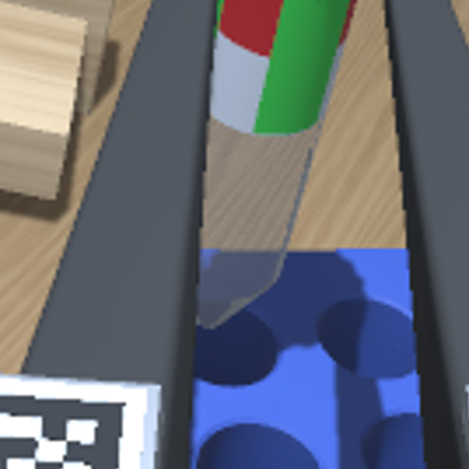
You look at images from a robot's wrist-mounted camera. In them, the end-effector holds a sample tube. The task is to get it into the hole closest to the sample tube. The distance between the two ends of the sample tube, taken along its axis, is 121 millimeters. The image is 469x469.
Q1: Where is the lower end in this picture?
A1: [207, 317]
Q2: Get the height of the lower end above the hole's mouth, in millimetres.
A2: 6 mm
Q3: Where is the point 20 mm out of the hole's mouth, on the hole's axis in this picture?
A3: [246, 271]
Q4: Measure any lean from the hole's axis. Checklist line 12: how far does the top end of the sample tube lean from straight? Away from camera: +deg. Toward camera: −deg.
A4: -5°
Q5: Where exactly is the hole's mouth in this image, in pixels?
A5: [222, 339]
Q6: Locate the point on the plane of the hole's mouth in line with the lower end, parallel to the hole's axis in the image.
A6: [201, 336]
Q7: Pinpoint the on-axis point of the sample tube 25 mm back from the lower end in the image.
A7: [227, 233]
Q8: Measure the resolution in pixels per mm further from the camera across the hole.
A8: 3.7
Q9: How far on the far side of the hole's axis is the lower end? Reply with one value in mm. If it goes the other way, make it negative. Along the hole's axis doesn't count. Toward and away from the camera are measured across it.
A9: -1
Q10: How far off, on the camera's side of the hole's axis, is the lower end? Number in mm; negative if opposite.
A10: 1
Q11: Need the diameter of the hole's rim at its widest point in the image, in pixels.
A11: 117 px
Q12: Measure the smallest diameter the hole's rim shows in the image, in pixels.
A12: 82 px
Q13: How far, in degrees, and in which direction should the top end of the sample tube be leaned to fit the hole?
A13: 3° to the right
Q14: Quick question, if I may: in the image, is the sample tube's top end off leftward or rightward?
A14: It is off 3° leftward.
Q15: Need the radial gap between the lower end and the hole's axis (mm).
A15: 4 mm
